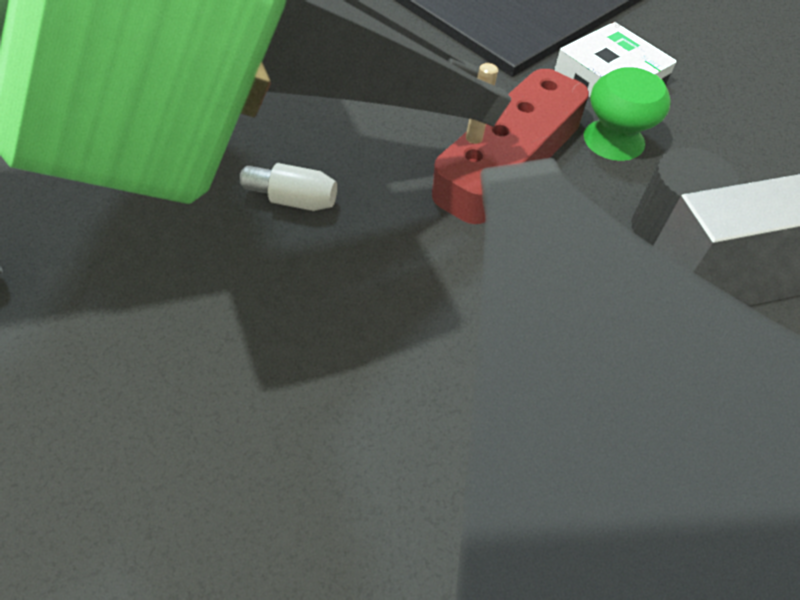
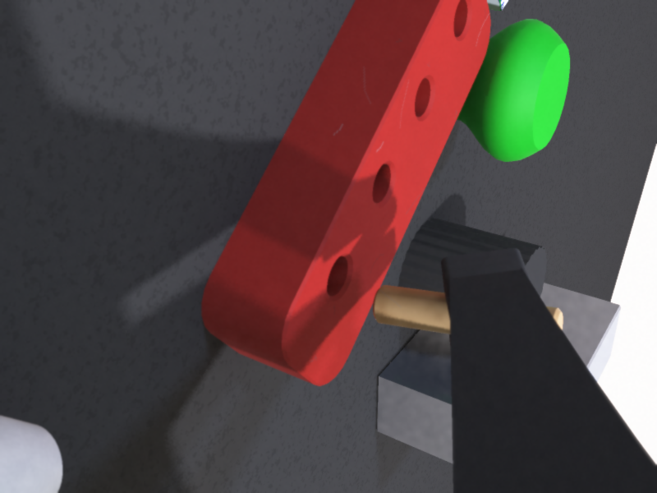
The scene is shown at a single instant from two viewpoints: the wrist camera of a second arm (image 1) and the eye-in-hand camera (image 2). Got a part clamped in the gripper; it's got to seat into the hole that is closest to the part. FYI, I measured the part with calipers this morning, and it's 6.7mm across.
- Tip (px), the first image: [473, 139]
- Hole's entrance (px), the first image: [474, 154]
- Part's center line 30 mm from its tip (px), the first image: [489, 68]
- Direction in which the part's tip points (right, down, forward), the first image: [-0.10, 0.68, 0.72]
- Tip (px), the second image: [379, 303]
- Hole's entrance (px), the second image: [340, 277]
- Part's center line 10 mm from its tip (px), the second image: [434, 311]
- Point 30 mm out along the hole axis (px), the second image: [498, 329]
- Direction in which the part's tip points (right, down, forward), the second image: [-0.89, -0.10, 0.45]
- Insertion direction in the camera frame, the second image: [-0.84, -0.26, 0.47]
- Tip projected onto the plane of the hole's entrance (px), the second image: [335, 288]
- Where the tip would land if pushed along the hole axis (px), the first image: [471, 157]
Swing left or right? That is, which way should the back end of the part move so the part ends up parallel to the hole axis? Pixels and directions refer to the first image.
Left
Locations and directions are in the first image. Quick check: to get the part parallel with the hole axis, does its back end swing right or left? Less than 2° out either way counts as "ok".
Left
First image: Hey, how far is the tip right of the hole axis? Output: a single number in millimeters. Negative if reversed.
-1.1
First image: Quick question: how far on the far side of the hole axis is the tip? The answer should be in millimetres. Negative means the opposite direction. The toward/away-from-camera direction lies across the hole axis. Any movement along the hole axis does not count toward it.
-2.0
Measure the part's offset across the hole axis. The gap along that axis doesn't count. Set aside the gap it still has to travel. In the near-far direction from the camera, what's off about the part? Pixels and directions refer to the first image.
It's too near the camera.
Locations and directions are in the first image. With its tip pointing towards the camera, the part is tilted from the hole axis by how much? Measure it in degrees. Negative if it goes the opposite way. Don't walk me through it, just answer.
9.2
